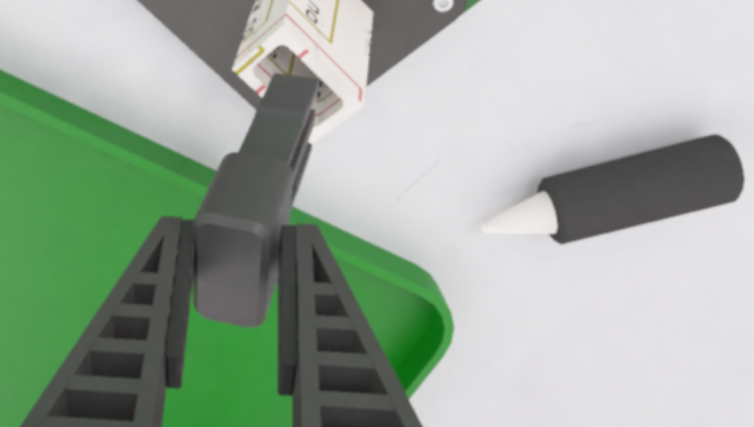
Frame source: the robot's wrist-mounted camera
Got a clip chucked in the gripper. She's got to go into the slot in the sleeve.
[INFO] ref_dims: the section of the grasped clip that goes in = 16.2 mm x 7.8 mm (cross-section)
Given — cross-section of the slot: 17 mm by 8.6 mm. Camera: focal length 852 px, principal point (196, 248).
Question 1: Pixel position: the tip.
(293, 112)
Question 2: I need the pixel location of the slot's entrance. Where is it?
(298, 87)
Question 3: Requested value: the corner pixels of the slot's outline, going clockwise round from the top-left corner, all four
(248, 70), (282, 41), (347, 104), (312, 130)
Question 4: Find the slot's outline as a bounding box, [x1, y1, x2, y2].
[248, 41, 347, 130]
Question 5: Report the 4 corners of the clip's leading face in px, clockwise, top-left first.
(273, 72), (319, 79), (311, 150), (269, 143)
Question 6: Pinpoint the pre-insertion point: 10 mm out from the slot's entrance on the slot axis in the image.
(292, 117)
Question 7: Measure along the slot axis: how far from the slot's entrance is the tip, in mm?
8.4 mm
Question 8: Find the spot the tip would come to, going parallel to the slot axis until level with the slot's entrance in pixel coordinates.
(298, 88)
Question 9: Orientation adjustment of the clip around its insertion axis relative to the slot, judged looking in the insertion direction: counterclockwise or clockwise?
counterclockwise
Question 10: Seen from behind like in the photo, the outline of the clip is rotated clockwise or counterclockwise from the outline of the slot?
clockwise
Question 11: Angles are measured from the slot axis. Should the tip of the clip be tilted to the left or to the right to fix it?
The tip should be tilted to the left.
